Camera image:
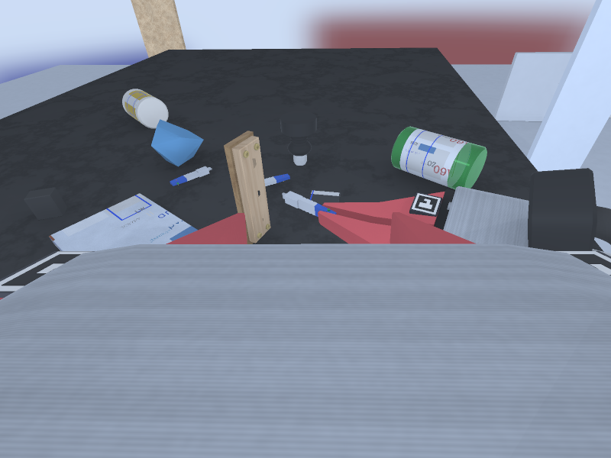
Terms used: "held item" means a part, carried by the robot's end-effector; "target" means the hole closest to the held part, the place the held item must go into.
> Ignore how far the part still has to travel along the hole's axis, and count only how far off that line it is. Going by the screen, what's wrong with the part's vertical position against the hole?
It's high
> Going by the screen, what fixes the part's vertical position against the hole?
Bring it lower
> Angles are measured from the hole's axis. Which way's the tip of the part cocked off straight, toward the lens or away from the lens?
Away
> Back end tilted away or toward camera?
toward
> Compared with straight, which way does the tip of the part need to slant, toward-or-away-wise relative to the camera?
Toward the camera
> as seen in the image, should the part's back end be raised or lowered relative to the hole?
it should be raised.
